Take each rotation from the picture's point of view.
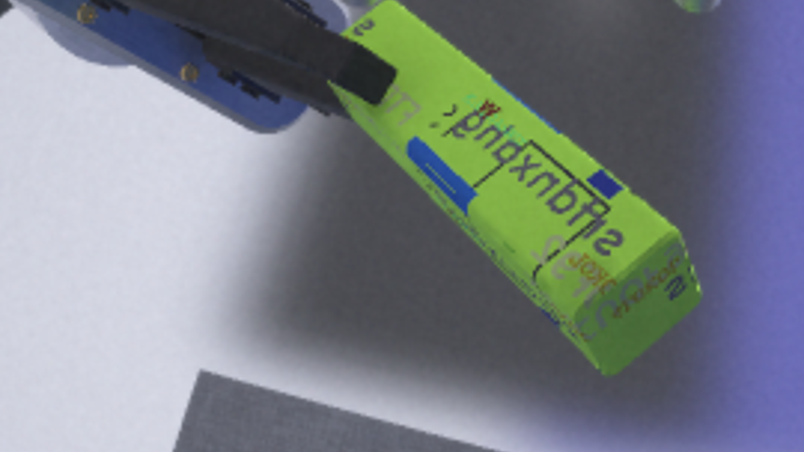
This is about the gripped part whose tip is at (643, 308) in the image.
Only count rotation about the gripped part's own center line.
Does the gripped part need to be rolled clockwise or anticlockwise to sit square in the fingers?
anticlockwise
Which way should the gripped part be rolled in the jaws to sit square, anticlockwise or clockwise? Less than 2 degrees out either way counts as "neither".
anticlockwise
